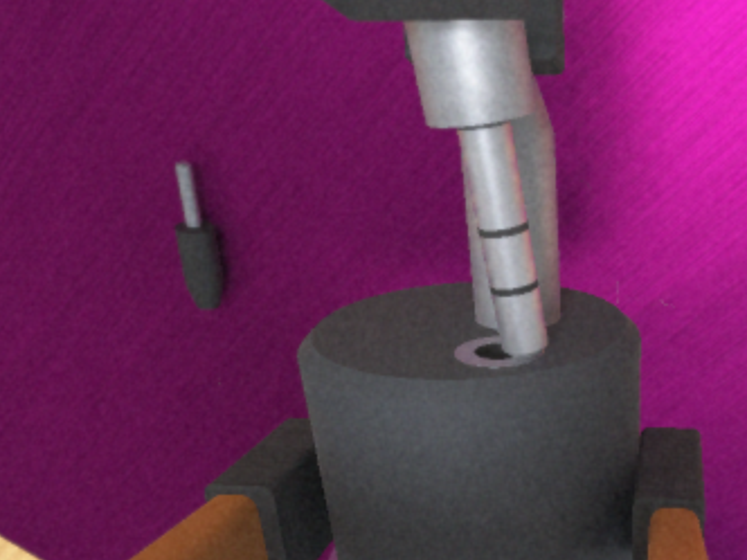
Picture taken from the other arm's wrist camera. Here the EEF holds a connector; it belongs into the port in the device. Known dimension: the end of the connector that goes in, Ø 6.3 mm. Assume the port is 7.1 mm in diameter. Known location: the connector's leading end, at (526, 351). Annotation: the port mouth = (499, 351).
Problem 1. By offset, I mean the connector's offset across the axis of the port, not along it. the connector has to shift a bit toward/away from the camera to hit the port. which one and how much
away, 1.9 mm

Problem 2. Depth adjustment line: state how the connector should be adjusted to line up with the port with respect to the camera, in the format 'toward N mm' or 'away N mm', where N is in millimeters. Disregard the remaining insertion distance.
away 1.9 mm

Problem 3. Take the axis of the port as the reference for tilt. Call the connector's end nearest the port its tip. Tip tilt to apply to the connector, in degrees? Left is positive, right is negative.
+7°

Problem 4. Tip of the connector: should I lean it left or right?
Left.

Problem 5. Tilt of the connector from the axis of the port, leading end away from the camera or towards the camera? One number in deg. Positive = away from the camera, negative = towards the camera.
+2

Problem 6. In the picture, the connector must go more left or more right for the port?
More left

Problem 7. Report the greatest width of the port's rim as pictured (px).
51

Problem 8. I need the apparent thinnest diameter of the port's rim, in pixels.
17

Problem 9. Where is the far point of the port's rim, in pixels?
(499, 342)

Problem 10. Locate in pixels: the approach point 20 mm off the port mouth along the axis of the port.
(488, 201)

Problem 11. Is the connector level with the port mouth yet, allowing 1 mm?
Yes

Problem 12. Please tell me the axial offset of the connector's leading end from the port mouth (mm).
0.4

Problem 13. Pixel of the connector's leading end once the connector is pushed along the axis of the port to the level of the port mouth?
(526, 354)

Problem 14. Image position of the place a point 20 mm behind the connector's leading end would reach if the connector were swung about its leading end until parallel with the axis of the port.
(517, 199)
